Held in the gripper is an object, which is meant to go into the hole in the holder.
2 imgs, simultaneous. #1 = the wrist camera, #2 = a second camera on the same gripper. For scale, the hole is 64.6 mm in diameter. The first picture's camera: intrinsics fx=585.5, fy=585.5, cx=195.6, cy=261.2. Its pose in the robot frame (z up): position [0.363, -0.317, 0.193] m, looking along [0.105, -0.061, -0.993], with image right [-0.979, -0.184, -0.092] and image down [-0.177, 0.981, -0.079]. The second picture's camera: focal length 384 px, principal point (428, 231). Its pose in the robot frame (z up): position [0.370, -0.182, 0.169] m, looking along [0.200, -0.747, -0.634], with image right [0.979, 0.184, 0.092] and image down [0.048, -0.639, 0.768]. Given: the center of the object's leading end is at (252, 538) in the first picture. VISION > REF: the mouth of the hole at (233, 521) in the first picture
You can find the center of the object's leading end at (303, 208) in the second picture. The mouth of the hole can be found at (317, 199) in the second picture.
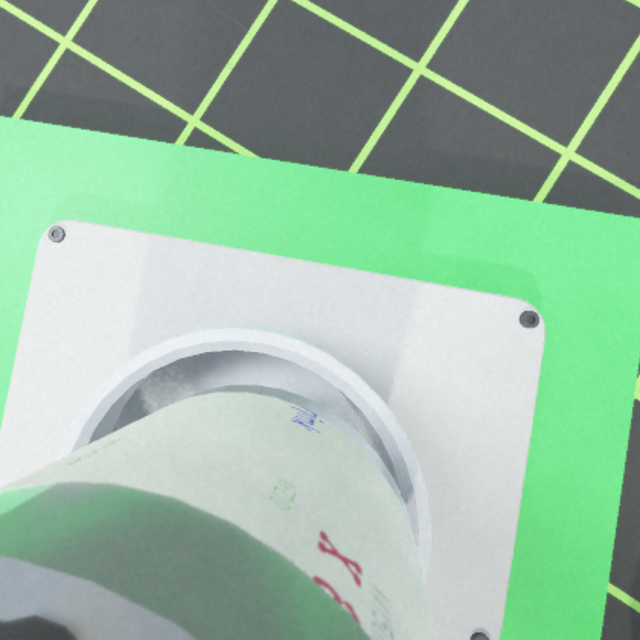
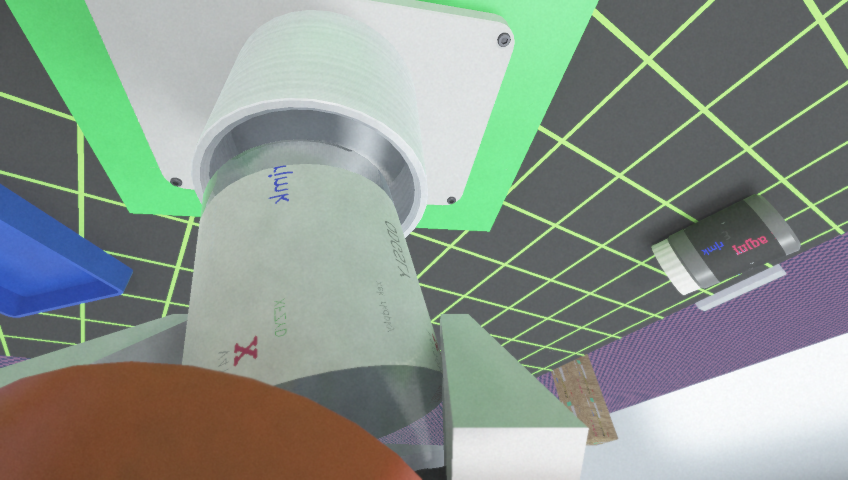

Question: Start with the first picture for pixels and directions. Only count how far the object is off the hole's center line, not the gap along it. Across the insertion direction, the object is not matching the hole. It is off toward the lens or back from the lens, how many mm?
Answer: Back from the lens, 1.0 mm.
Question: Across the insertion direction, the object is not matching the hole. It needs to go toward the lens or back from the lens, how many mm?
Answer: Toward the lens, 1.0 mm.
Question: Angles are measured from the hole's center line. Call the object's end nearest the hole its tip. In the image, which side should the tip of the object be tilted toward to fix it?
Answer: Left
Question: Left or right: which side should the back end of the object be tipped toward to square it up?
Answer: Right
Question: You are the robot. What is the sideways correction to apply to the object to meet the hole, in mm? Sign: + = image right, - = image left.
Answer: -3.6 mm
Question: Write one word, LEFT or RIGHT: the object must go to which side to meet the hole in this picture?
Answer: LEFT
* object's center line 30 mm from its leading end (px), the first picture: (211, 622)
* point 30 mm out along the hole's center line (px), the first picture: (227, 598)
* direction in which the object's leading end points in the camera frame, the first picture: [0.27, 0.08, 0.96]
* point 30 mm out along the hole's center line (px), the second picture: (307, 276)
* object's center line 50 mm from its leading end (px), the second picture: (319, 357)
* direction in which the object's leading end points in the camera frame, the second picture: [-0.27, -0.74, 0.61]
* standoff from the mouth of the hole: 4.9 mm
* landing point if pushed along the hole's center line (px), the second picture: (305, 197)
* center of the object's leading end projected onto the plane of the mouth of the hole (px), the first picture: (252, 528)
